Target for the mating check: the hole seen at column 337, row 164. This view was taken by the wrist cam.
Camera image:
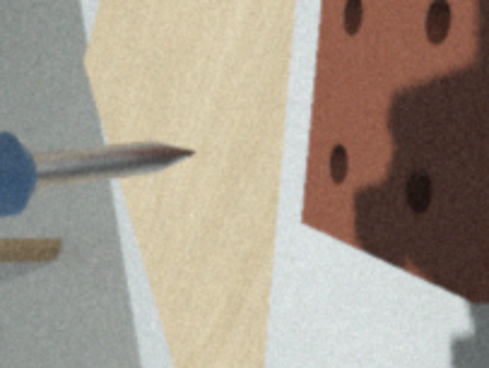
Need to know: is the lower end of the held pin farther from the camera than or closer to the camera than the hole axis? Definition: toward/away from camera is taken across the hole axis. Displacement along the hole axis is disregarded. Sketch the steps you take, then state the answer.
Tip at (194, 152), hole at (337, 164)
Gap along the axis ≈ 32.1 mm
Pushed straight in, it lands at (385, 157)
Its miss has a component of 48.3 px closer to the camera
Scale that way ≈ 3.09 px/mm
Offset = 48.3 / 3.09 = 15.6 mm
Answer: Closer
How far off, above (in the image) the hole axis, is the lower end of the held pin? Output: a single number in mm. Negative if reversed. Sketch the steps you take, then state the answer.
Tip at (194, 152), hole at (337, 164)
Gap along the axis ≈ 32.1 mm
Pushed straight in, it lands at (385, 157)
Its miss has a component of 8.0 px up in the image
Scale that way ≈ 6.11 px/mm
Offset = 8.0 / 6.11 = 1.3 mm
Answer: 1.3
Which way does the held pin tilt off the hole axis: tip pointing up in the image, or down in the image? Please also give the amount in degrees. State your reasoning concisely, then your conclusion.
Tip at (194, 152)
20 mm back along its center line: (70, 166)
If it were straight, that would be at (54, 149)
The difference has a component of 17.2 px down in the image
At about 7.56 px/mm, that's 17.2 / 7.56 = 2.3 mm
Its back end leans asin(2.3 / 20) = 7° that way, so its tip points up in the image
Answer: 7 degrees up
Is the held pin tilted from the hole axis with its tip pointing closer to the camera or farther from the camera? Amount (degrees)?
15 degrees farther
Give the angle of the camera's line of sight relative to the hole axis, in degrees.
61
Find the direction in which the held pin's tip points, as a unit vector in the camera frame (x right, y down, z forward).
[0.74, -0.13, 0.66]
